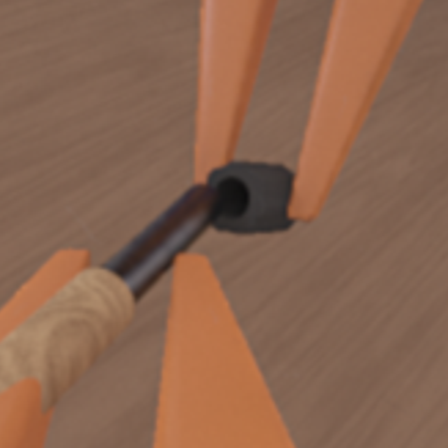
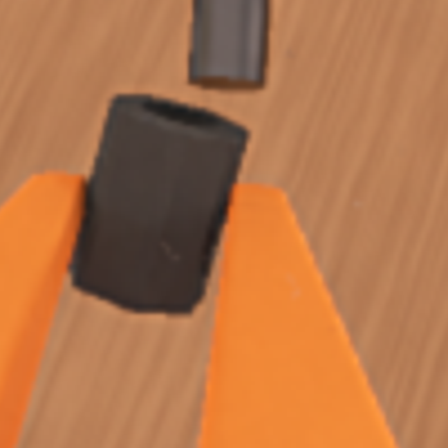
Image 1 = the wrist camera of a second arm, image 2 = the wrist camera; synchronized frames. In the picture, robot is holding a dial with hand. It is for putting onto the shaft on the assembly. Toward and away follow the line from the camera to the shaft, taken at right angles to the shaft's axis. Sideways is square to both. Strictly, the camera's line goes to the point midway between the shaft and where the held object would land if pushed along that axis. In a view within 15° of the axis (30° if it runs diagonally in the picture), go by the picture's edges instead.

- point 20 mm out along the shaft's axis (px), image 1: (237, 170)
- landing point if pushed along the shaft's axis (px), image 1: (224, 204)
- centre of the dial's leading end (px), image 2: (181, 114)
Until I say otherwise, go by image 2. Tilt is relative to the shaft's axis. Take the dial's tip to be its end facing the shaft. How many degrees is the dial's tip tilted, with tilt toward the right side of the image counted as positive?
11°
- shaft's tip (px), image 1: (203, 203)
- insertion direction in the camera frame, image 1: [-0.38, 0.34, -0.86]
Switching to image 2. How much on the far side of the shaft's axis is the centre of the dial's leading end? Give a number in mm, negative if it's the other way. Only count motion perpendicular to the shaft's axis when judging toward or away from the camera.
-0.3
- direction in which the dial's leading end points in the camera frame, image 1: [-0.53, -0.04, -0.85]
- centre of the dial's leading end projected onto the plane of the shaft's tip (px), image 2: (184, 81)
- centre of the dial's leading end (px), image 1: (231, 198)
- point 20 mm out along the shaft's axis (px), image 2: (214, 264)
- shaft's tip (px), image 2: (226, 84)
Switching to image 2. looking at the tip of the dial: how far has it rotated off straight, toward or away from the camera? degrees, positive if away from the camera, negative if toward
-20°
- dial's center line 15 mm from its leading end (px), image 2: (147, 241)
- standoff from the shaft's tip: 3.8 mm
